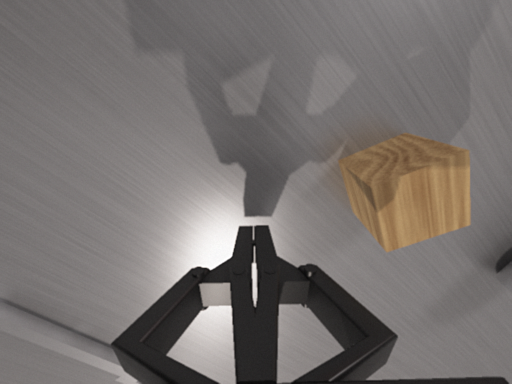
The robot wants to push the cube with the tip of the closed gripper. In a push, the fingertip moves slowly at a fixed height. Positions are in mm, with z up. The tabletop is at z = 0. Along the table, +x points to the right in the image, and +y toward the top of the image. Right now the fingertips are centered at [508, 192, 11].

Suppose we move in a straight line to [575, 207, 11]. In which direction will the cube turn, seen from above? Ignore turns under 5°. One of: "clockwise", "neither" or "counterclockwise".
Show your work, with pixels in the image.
The push goes from [253, 234] to [387, 207].
In the image, it goes mostly right.
The center of mass is at [396, 188]. Projected to the push's height, it's at [388, 183].
The push's line passes below the center of mass.
Pushing right, below the center of mass, turns it counterclockwise.
Answer: counterclockwise
